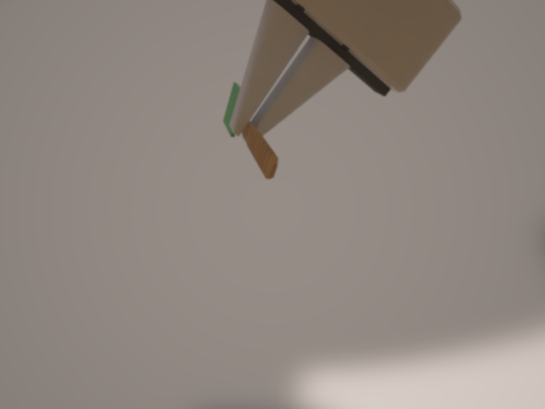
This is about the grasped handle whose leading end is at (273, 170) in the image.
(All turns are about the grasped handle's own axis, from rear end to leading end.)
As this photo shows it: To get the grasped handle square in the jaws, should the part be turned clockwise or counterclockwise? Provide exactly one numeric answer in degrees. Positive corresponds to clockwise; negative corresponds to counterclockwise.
+18.3
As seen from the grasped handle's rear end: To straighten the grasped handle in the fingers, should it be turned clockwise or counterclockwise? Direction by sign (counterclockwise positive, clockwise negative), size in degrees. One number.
+18.3
